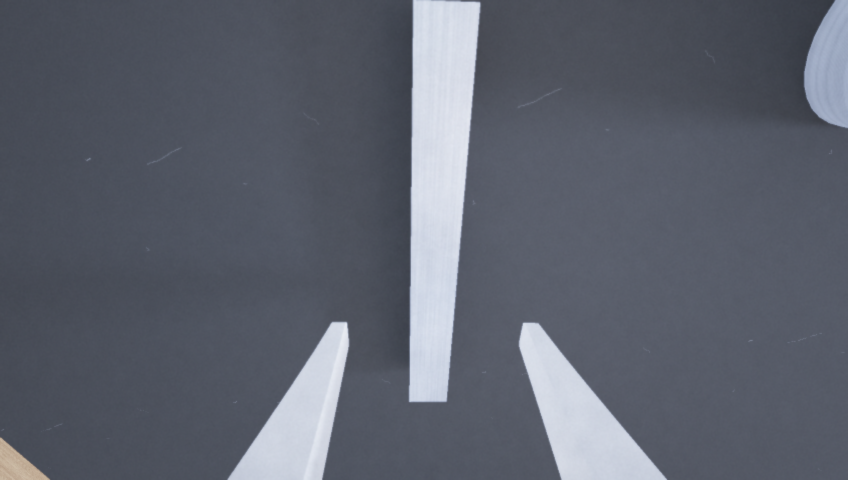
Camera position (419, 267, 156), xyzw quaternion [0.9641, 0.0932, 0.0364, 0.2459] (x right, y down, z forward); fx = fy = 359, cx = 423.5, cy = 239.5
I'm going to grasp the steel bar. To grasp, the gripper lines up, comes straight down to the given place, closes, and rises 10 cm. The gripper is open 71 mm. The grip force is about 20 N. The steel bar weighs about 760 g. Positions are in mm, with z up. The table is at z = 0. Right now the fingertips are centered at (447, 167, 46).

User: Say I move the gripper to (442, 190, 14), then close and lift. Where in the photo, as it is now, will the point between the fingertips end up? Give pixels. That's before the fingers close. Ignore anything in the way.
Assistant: (431, 242)

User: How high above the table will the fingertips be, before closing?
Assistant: 14 mm

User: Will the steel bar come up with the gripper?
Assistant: Yes

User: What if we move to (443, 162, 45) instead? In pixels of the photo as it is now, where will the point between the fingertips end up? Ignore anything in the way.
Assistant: (424, 338)

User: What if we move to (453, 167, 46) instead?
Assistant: (449, 334)

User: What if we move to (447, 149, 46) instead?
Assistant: (426, 362)

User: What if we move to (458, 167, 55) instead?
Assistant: (464, 351)

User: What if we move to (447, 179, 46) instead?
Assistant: (441, 308)

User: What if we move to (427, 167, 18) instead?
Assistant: (389, 284)

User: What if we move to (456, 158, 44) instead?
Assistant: (452, 346)
